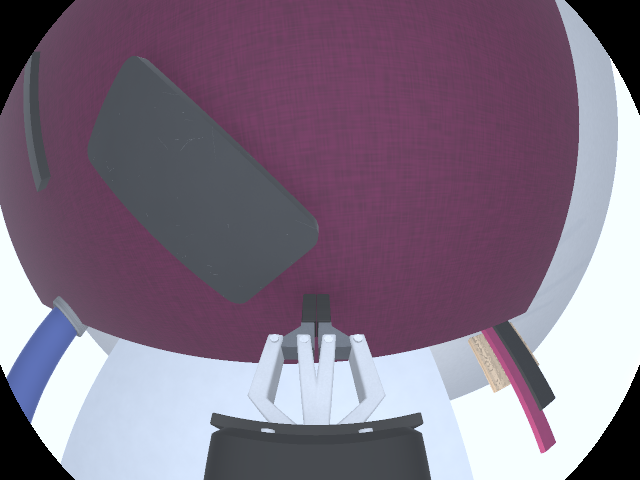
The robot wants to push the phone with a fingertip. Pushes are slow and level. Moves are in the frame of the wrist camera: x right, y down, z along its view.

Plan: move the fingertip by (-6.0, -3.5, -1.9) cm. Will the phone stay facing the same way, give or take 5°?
No.
